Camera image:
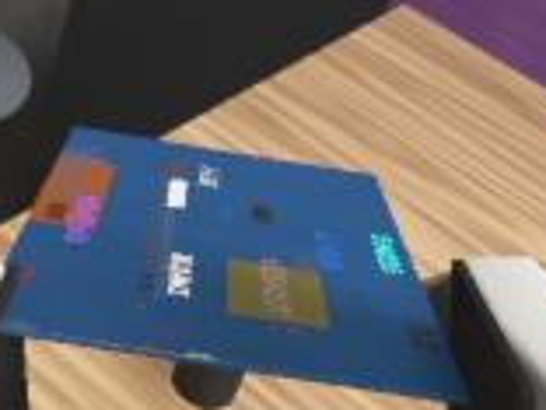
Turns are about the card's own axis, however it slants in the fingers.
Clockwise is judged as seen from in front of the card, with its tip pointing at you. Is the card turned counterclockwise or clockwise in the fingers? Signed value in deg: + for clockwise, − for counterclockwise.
-10
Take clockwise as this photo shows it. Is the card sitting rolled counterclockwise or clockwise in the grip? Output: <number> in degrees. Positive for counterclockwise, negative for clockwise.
-10
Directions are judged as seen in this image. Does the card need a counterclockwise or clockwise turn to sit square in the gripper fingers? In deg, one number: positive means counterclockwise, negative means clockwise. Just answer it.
10
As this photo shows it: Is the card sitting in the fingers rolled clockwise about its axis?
yes
